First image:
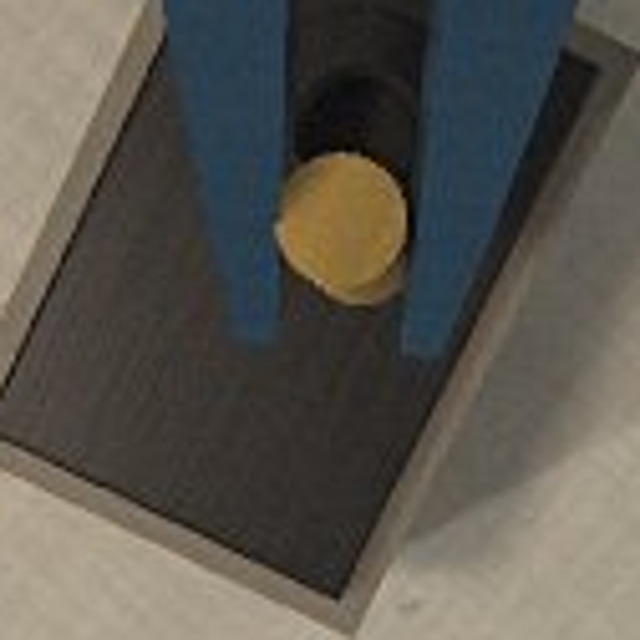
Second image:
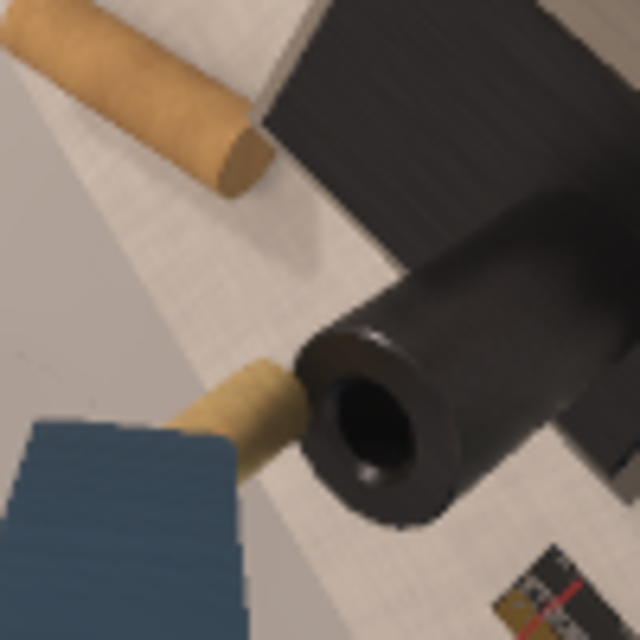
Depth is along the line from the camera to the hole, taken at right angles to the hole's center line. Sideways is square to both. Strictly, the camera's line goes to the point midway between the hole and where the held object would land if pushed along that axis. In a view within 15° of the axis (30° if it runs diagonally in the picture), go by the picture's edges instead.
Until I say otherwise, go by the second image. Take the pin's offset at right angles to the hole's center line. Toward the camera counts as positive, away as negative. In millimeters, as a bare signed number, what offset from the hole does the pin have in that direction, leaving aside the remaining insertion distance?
-6.1
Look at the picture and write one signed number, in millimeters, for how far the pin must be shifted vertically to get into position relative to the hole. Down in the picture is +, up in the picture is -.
+7.1 mm
